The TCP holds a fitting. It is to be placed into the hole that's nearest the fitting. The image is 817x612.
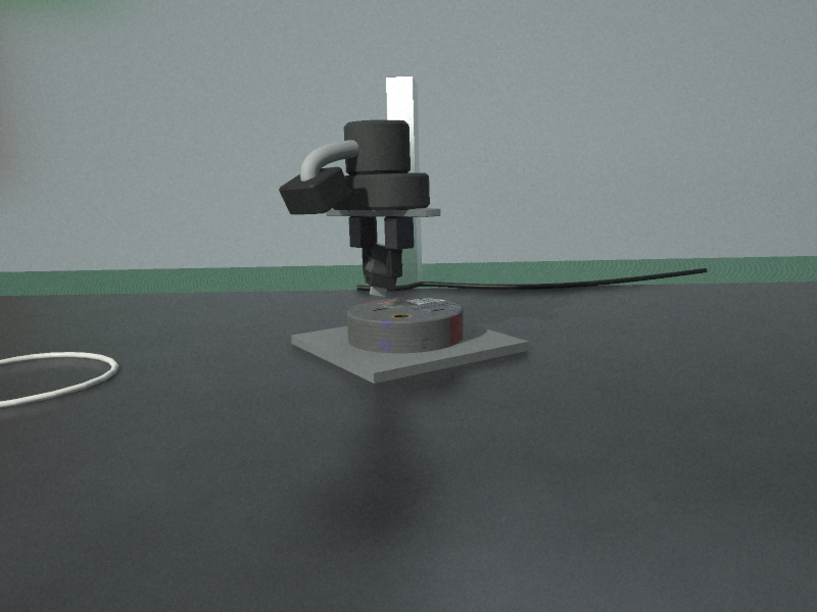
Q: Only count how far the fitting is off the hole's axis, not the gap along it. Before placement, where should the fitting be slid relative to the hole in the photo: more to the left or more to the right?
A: It should be slid more to the right.

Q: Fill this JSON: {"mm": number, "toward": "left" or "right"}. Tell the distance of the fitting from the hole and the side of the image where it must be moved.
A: {"mm": 2.0, "toward": "right"}

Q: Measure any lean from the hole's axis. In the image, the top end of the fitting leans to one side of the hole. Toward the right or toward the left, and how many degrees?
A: Toward the right, 15°

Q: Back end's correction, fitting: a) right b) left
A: b

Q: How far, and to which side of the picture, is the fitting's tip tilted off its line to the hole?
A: 15° to the left
